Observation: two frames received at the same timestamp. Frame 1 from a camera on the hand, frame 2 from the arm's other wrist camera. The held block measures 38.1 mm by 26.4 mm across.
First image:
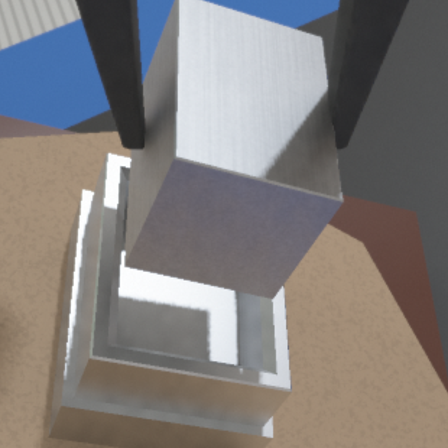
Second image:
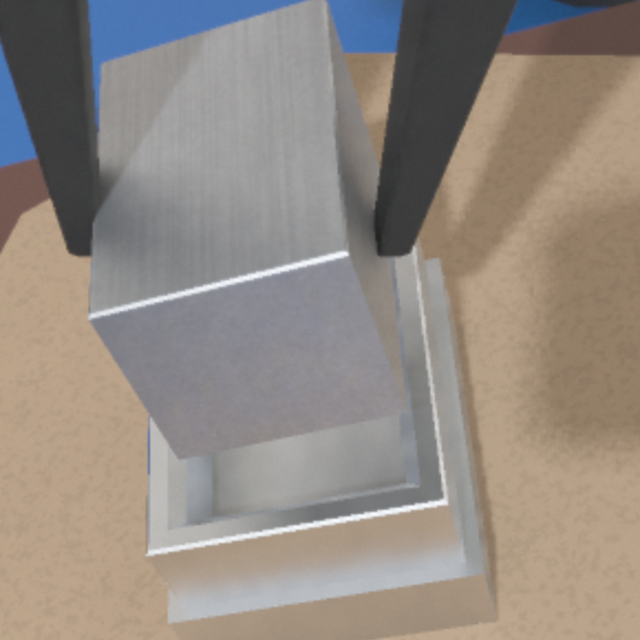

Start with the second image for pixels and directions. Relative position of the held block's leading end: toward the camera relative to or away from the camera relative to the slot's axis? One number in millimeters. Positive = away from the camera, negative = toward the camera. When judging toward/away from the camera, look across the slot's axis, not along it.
-3.8
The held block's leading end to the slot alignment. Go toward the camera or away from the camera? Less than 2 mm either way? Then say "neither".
away
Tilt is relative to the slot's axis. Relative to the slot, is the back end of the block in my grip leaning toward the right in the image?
No
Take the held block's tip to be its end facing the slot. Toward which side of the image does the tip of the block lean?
Right
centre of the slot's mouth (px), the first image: x=194, y=264
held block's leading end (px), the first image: x=199, y=199
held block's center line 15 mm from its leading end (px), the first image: x=230, y=141
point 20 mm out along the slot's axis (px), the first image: x=229, y=196
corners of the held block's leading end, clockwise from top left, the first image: x=133, y=108, x=262, y=143, x=272, y=300, x=123, y=268
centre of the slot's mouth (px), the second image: x=283, y=368
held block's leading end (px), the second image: x=283, y=308
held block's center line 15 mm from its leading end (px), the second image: x=245, y=223
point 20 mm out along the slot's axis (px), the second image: x=240, y=267
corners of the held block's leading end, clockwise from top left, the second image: x=179, y=220, x=379, y=167, x=407, y=413, x=179, y=461
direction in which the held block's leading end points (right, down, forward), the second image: [0.34, 0.51, 0.79]
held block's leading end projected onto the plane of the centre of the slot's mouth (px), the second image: x=312, y=380
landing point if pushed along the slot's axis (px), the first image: x=176, y=249
